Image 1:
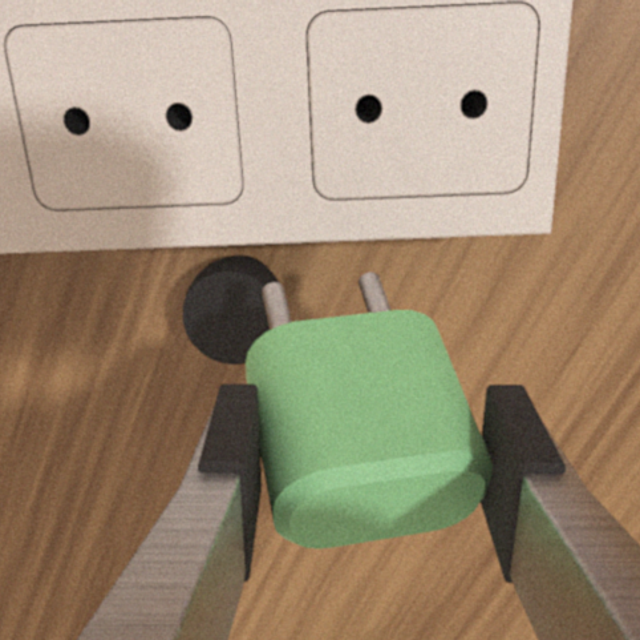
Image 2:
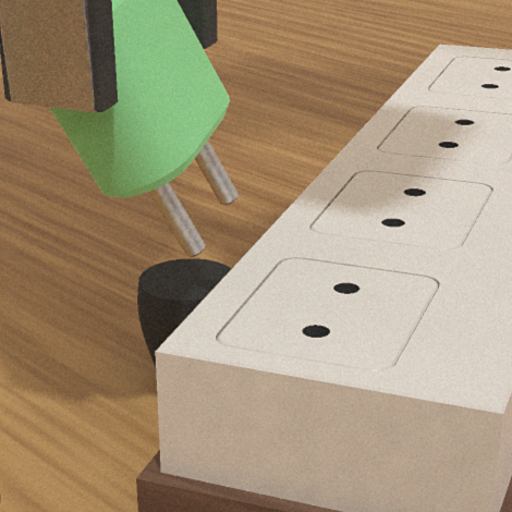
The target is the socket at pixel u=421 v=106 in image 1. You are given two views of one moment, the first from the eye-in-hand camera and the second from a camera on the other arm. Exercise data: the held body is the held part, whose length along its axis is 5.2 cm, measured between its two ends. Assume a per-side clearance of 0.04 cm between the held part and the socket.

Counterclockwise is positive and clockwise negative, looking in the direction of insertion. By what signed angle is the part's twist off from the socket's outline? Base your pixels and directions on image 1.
-2.5°

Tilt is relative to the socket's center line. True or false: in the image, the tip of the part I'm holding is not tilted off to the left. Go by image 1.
False

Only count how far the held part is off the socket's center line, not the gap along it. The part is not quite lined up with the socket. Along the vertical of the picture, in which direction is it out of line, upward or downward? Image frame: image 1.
Downward

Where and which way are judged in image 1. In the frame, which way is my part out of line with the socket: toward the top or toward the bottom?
bottom

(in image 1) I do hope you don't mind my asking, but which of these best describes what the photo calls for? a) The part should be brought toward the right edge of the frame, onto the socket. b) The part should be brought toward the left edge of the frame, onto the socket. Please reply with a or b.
a

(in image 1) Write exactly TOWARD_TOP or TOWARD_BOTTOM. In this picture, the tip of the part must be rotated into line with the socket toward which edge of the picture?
TOWARD_BOTTOM
